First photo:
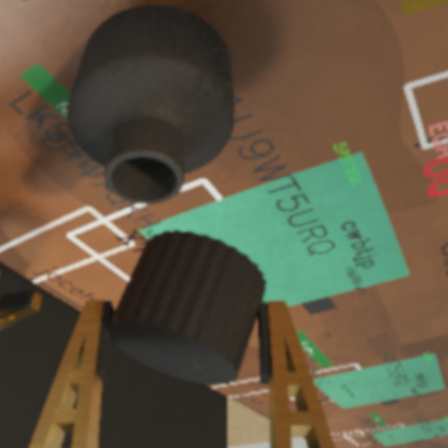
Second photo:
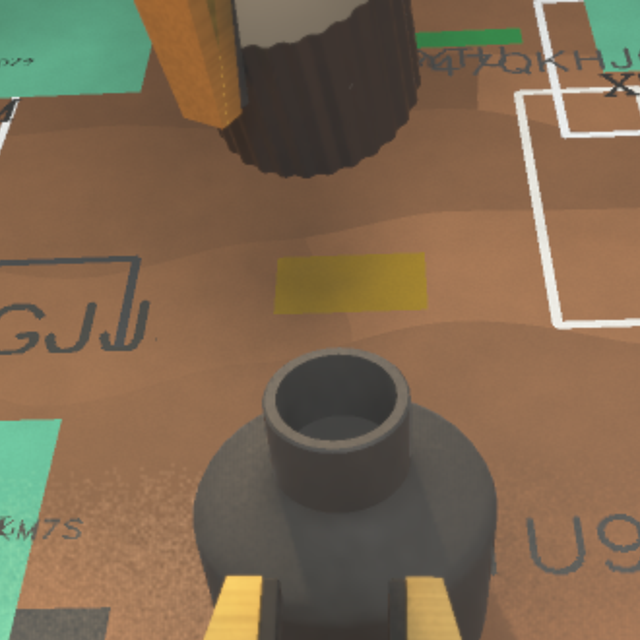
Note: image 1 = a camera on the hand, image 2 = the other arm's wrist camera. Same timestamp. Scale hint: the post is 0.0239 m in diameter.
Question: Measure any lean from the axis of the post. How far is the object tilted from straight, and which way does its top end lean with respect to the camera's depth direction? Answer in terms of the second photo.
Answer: 16.6 degrees, top end toward the camera
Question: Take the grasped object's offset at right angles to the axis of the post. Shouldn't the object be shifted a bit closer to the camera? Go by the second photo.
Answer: Yes
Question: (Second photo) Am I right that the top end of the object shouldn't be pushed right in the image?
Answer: No
